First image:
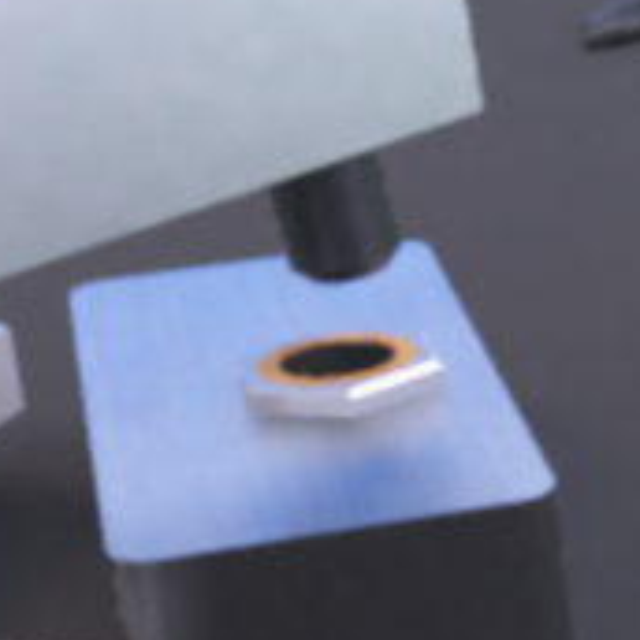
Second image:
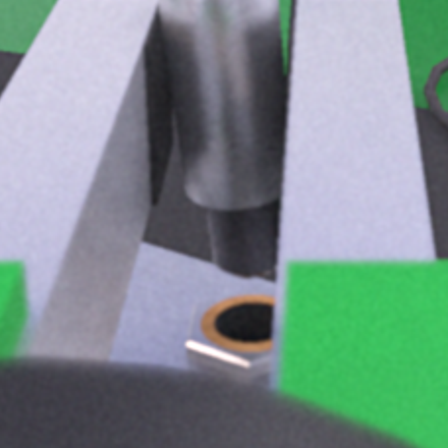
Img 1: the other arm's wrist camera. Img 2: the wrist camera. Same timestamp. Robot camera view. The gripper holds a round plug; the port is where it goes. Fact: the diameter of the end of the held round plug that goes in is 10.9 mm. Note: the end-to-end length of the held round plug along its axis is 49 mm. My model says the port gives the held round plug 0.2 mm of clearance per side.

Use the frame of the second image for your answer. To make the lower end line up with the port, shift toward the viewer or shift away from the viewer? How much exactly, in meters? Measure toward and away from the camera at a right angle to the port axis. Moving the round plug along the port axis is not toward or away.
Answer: 0.0029 m toward
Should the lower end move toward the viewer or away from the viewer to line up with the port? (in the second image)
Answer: toward
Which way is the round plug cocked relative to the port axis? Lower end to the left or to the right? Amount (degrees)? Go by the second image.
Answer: 6 deg right
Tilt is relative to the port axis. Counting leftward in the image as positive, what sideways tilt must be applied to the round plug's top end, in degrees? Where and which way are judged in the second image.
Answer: -6°
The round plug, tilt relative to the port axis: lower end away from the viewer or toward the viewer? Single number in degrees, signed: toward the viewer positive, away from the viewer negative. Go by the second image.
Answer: -4
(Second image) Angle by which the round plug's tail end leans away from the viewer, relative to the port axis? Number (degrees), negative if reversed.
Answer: -4
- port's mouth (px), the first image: x=337, y=359
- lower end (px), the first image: x=350, y=271
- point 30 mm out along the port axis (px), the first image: x=292, y=48
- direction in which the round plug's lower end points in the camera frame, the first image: [0.17, 0.91, 0.38]
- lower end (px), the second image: x=251, y=263
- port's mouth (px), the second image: x=252, y=322
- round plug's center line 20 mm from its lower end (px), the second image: x=236, y=142
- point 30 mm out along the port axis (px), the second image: x=250, y=131
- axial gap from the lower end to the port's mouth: 0.0079 m
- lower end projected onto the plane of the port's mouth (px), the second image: x=252, y=311
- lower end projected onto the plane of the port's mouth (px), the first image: x=361, y=350
